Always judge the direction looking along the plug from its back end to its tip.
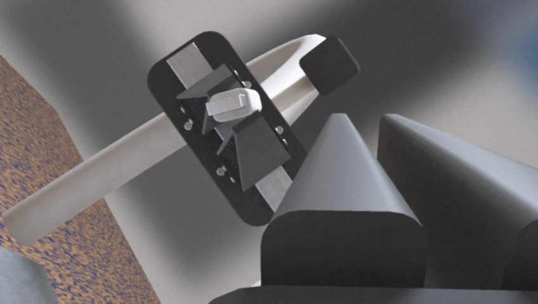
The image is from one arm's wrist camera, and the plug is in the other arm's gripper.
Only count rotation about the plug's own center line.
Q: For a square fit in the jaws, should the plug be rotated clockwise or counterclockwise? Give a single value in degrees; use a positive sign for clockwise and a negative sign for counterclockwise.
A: 21
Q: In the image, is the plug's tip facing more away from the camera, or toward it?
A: toward
